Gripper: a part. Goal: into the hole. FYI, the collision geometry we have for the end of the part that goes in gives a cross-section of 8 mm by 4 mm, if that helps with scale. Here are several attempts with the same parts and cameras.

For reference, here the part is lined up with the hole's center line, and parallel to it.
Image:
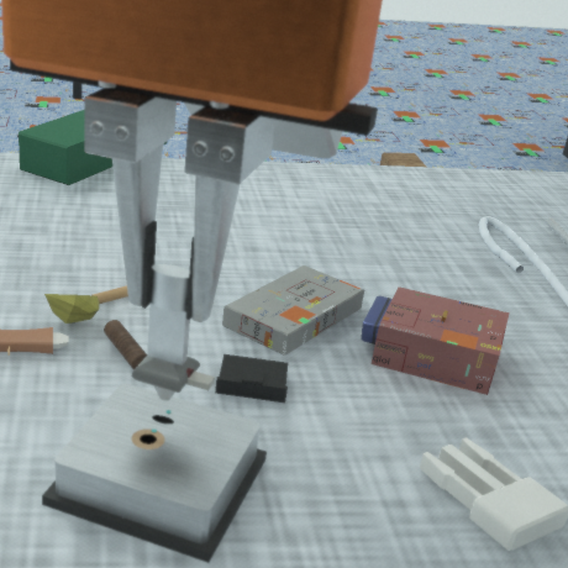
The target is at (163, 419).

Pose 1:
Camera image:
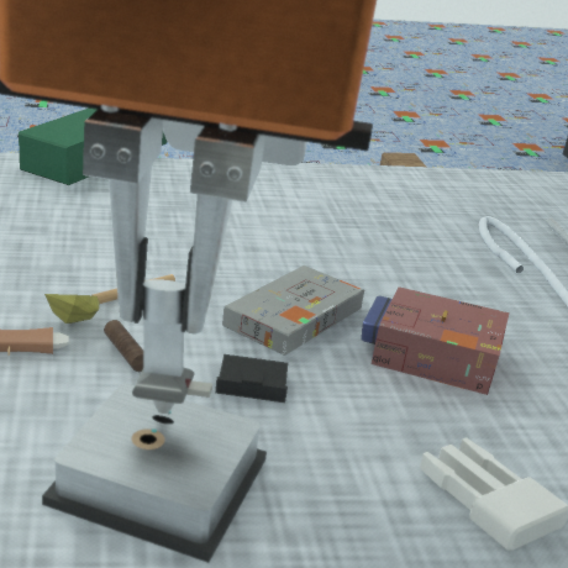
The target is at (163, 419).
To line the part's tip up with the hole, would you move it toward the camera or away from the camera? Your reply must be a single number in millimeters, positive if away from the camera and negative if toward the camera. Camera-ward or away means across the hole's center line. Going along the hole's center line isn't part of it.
0.0

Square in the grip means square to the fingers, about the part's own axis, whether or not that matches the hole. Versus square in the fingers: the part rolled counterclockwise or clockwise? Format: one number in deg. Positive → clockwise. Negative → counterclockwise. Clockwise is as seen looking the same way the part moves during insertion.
0.0

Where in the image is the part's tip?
(163, 412)

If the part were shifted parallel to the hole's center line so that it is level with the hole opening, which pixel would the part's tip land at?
(163, 419)

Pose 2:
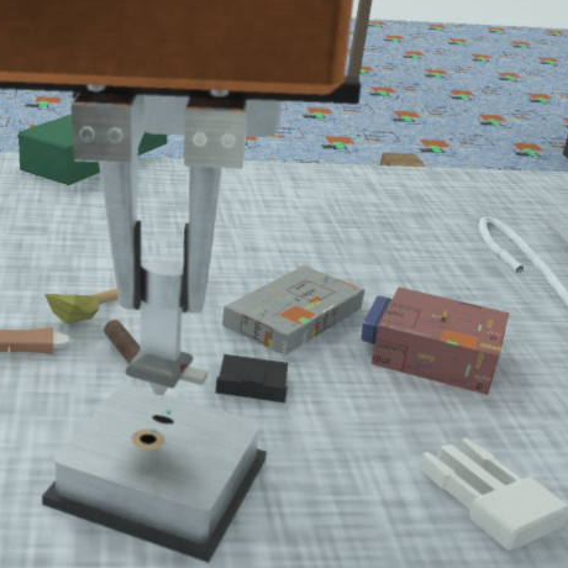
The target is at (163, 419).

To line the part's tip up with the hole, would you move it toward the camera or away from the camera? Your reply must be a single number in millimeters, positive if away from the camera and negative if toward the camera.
-0.9

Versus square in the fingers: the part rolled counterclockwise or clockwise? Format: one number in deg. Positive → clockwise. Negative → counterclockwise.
+16.3

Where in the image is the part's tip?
(158, 393)

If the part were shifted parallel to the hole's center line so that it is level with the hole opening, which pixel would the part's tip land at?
(157, 417)

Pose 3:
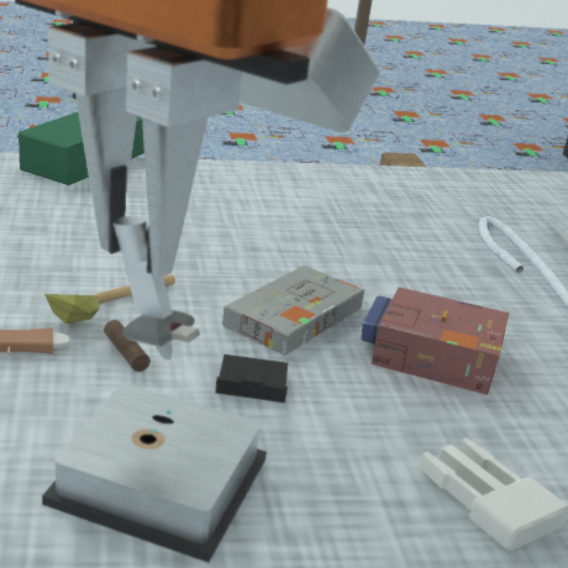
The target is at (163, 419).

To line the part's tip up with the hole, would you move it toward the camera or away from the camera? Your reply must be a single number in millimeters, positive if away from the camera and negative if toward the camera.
0.0

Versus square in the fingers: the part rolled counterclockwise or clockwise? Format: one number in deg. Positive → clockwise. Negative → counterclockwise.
-1.2

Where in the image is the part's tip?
(167, 358)

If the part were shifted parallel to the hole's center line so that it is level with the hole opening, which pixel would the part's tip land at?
(163, 419)

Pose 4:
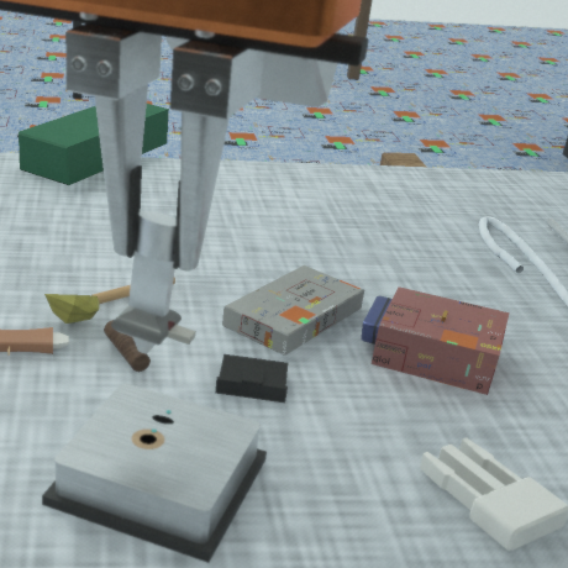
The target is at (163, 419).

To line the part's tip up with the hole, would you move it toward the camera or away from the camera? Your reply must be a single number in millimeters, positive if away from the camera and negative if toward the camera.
-2.8

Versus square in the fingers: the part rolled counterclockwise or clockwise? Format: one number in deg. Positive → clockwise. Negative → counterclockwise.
0.0

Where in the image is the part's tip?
(142, 351)

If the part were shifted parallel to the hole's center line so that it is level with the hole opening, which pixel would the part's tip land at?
(139, 413)
